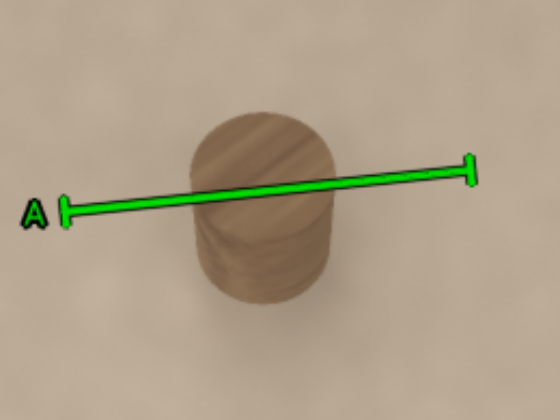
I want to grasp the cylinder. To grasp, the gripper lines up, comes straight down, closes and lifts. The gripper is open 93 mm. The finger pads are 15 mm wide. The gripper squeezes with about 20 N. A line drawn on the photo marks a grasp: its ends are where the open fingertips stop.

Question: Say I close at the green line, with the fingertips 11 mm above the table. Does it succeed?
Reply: Yes.
